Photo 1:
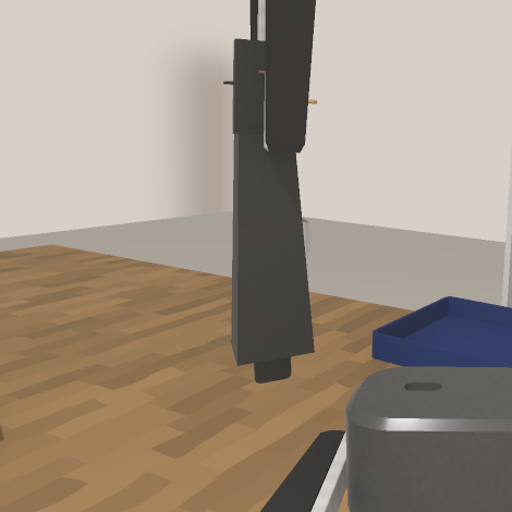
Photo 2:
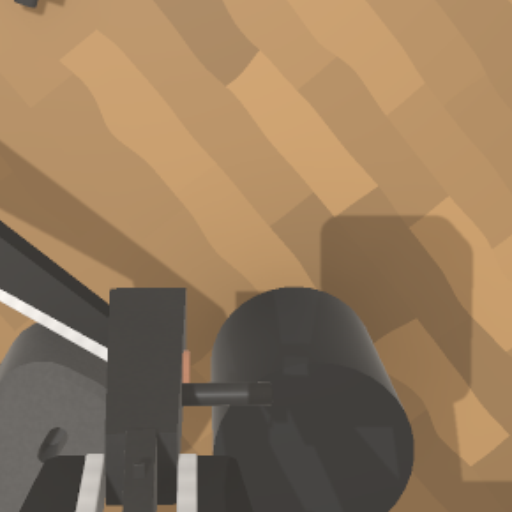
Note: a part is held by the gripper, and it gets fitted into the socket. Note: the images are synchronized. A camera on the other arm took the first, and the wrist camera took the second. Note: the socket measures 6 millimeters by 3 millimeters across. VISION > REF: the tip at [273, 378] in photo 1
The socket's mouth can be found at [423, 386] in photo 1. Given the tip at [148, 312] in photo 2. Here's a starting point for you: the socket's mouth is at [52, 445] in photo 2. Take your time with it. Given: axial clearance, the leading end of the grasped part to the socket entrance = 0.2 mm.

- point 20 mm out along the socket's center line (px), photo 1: [422, 261]
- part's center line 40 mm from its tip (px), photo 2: [141, 475]
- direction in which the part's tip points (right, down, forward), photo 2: [-0.05, -0.15, 0.99]
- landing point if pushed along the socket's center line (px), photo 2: [148, 311]
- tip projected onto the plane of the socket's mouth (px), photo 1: [273, 379]
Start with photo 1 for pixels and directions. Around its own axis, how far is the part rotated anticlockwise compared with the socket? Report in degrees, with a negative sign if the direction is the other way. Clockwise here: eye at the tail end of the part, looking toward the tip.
29.7
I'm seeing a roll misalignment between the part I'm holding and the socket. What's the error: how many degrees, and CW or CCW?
29.7° CCW
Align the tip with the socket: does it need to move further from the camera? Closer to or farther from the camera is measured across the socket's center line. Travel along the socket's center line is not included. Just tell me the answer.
no
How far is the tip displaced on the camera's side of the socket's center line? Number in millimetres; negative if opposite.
-8.5
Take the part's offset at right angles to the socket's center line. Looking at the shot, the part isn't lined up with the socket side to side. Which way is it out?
Left
